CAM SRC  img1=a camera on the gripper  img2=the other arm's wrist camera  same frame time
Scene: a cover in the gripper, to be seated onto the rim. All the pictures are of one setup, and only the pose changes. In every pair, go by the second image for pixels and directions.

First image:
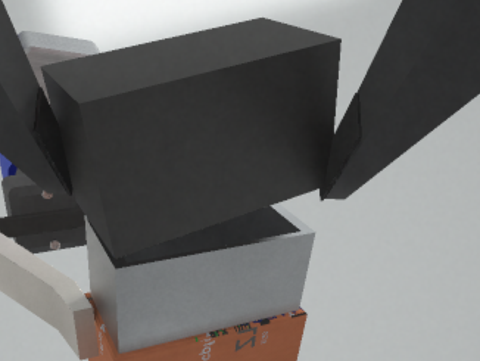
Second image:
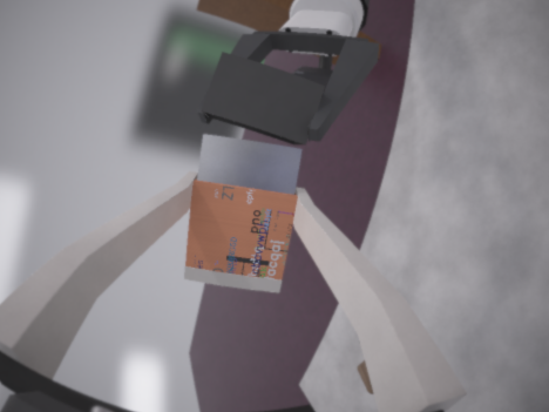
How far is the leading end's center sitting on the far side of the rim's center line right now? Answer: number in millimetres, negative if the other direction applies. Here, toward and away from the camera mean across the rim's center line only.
-3
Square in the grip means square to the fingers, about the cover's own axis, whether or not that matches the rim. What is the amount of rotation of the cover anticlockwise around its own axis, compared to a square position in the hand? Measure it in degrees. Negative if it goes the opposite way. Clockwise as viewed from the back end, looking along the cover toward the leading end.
26.8
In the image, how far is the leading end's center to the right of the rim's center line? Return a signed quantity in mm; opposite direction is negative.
-1
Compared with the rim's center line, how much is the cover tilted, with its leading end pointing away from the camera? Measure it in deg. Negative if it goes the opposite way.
-0.2

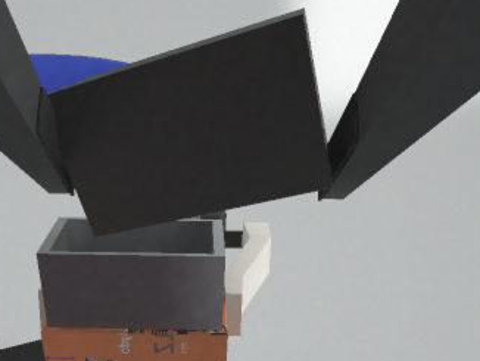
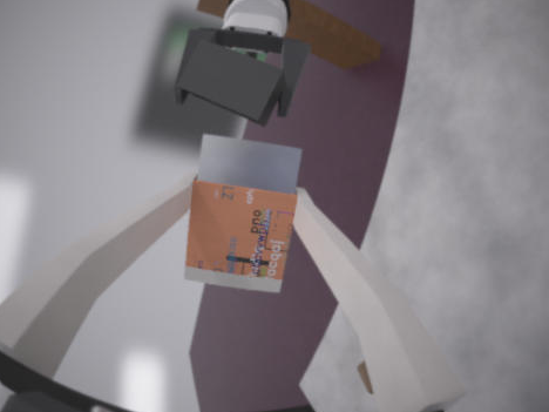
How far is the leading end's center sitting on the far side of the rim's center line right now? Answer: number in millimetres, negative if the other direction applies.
18
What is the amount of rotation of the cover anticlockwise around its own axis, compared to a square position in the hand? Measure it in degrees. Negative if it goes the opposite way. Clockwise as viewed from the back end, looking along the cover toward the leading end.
-10.9
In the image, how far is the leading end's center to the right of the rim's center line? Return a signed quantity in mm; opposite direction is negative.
-21
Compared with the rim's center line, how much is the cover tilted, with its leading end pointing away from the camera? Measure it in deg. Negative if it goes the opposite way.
4.0
